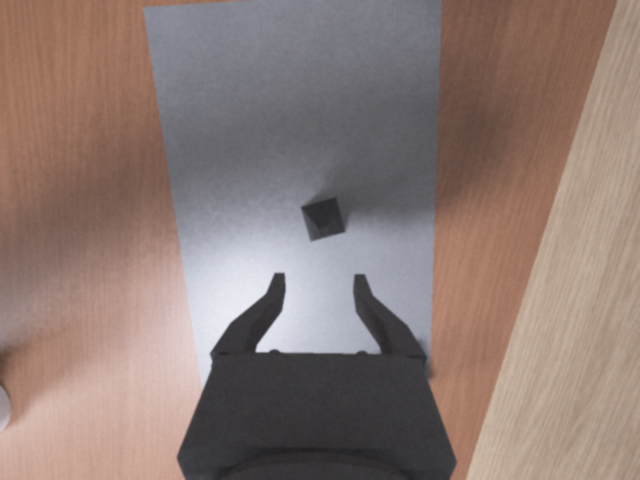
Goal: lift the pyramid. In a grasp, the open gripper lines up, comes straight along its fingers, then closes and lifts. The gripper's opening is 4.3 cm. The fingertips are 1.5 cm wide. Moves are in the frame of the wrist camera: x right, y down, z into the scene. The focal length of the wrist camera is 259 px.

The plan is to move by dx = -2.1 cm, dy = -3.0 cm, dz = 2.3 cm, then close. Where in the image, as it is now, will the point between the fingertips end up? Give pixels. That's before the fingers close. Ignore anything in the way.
(290, 235)

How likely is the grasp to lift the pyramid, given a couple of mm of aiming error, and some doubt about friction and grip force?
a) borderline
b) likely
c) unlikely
c
